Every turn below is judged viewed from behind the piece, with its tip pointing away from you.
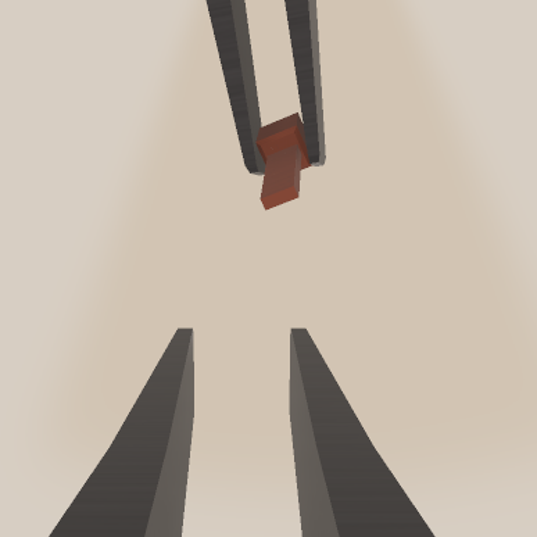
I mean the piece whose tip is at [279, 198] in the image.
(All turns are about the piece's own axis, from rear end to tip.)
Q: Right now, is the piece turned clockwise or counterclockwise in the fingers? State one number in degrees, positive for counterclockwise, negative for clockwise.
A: -13
